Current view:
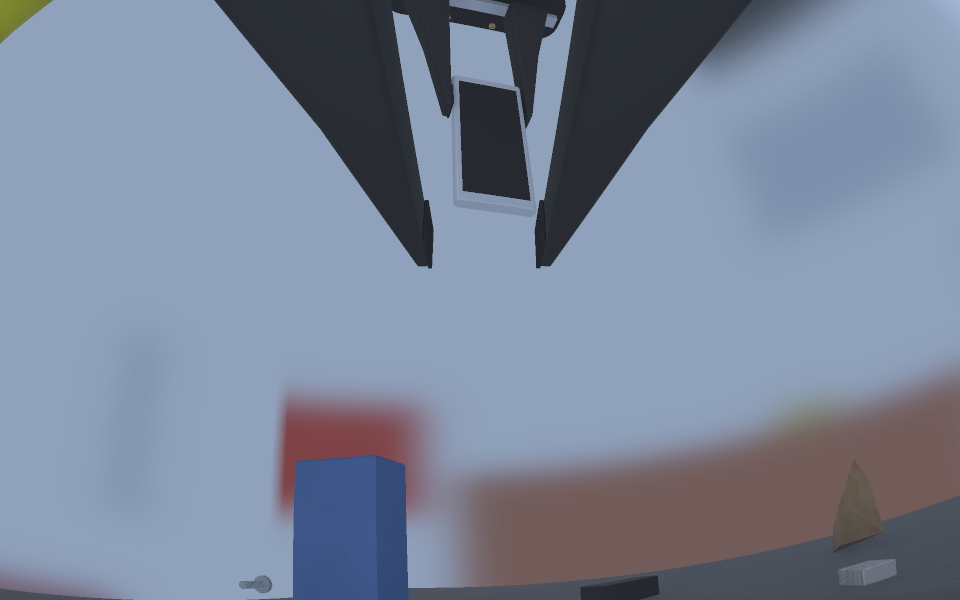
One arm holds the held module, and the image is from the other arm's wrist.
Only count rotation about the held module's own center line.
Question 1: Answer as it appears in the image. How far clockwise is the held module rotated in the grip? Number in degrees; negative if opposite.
0
